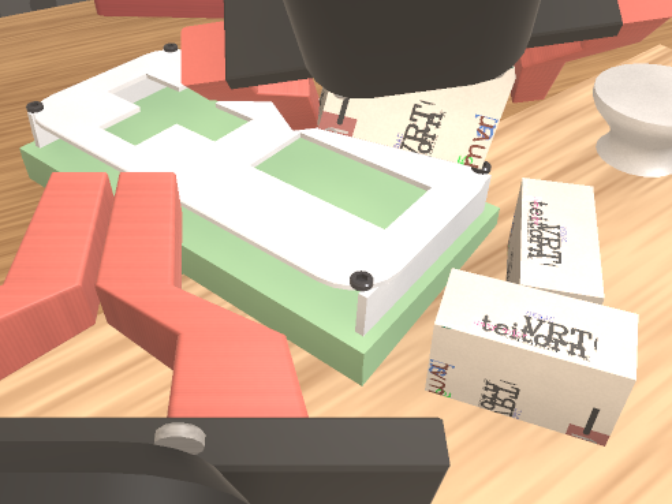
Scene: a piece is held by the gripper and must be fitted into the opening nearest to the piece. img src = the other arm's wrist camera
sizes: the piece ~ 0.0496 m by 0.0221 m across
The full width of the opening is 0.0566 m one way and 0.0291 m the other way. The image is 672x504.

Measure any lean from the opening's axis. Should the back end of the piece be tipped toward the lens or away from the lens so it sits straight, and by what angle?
Toward the lens, 16°
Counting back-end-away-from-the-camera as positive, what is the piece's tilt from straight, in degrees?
16 degrees
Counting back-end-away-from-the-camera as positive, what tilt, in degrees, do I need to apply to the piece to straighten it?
-16 degrees
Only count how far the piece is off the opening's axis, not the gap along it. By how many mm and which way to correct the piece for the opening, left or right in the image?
17 mm left
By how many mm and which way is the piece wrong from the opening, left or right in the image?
17 mm right
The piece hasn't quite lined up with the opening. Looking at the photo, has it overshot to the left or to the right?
It has overshot to the right.
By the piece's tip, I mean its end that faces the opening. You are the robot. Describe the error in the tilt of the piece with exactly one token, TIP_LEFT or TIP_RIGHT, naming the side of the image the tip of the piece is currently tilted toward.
TIP_LEFT
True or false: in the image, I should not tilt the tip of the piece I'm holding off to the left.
True
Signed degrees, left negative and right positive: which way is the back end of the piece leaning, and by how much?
+12°
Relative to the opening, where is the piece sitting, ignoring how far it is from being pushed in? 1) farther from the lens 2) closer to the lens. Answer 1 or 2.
2
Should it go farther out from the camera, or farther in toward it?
Farther out from the camera, 13 mm.
